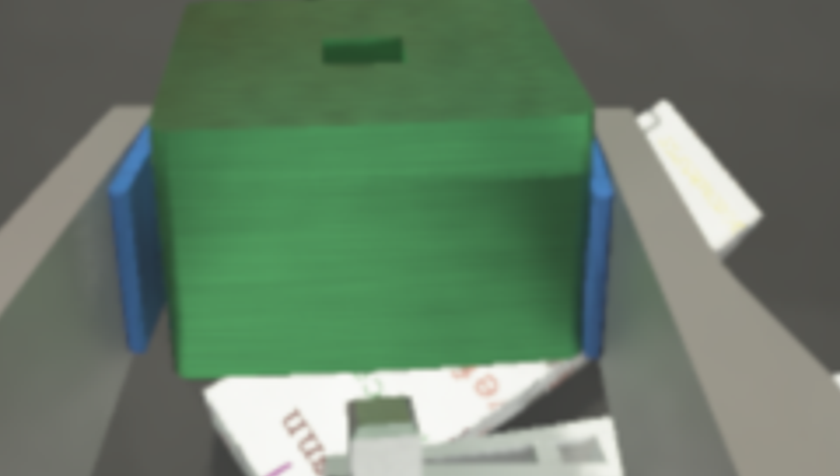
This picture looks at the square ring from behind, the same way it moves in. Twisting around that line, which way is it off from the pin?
Clockwise.
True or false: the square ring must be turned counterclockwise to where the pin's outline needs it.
True
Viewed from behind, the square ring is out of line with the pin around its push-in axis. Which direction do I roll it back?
Counterclockwise
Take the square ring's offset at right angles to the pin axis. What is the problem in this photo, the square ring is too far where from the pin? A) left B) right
A
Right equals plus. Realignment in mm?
0.9 mm
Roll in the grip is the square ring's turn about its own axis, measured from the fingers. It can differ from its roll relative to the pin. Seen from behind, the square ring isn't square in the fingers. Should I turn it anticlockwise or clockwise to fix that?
clockwise
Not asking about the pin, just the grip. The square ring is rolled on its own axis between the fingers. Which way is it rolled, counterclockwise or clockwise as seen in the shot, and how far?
Counterclockwise, 6°
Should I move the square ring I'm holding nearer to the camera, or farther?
I should move it nearer.
